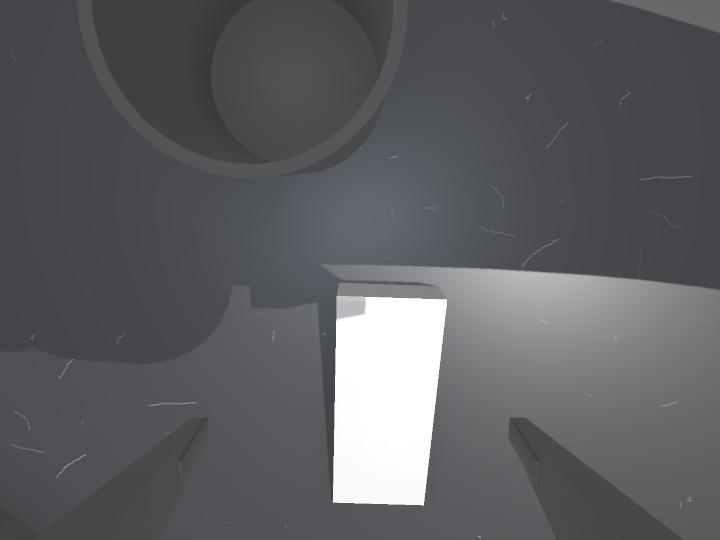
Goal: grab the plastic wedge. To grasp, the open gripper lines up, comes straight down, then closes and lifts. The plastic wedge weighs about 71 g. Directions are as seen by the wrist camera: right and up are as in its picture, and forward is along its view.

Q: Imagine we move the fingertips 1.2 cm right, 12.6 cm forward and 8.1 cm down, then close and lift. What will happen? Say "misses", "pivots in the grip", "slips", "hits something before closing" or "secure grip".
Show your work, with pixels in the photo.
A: Open fingertips: (307, 506) and (456, 506)
Their height above the table: 0.7 cm
Way in: clear.
Between the pads: nothing. They close 0.3 cm short of it.
Answer: misses

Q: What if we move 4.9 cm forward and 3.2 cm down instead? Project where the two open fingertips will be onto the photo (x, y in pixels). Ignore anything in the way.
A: (251, 474) and (466, 474)

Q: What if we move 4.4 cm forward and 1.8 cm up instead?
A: (248, 333) and (470, 333)
